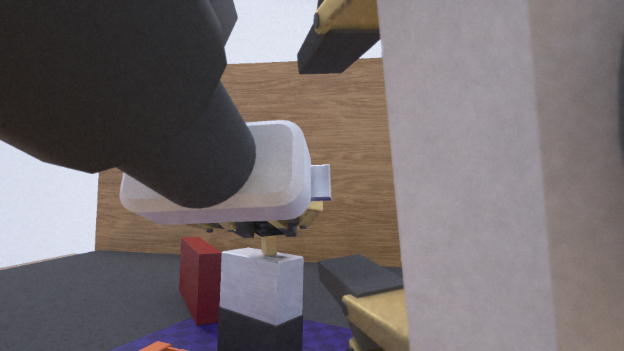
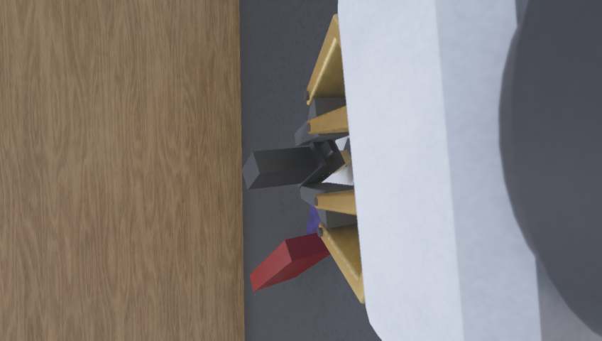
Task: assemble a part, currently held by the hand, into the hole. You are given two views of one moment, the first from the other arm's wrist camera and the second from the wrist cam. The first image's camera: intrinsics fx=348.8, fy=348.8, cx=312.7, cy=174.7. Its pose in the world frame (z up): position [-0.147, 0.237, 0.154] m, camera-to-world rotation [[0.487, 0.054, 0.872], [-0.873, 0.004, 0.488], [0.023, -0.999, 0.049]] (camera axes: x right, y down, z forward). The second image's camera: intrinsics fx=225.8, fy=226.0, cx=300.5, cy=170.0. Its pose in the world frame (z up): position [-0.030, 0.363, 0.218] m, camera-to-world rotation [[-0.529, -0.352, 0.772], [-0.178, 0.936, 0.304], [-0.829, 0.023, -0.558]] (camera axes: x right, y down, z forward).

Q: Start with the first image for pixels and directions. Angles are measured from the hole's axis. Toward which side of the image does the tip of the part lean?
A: Right

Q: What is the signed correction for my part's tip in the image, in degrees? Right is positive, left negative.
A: -4°

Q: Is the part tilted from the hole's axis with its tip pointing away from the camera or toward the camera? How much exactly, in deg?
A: away, 1°

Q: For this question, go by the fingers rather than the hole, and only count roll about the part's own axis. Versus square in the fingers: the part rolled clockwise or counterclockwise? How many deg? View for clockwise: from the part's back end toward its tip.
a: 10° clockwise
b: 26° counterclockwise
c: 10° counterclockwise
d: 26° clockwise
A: b

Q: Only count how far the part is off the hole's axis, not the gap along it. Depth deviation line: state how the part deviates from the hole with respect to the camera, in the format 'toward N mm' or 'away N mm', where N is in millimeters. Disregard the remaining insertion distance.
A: away 5 mm

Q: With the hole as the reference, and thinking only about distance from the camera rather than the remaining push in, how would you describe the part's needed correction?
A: Closer to the camera

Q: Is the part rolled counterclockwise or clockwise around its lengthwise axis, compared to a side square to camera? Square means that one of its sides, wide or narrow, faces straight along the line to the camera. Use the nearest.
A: counterclockwise

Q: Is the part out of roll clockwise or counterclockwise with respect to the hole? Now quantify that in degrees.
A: clockwise, 33°
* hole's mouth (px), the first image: x=275, y=256
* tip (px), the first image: x=269, y=253
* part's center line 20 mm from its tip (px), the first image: x=267, y=227
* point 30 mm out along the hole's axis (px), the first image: x=276, y=217
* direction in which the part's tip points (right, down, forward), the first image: [0.05, 1.00, -0.03]
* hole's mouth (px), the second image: x=347, y=152
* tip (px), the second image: x=342, y=162
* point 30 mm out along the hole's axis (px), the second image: x=312, y=151
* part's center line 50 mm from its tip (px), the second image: x=280, y=168
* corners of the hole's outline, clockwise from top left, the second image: x=347, y=137, x=355, y=142, x=346, y=167, x=338, y=161
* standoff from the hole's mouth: 1 mm
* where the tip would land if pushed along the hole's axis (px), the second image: x=343, y=162
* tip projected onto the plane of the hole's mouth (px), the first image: x=269, y=255

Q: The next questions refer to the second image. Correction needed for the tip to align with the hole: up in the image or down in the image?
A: up

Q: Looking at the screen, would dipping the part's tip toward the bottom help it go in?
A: Yes

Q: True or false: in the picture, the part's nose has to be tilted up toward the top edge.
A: False
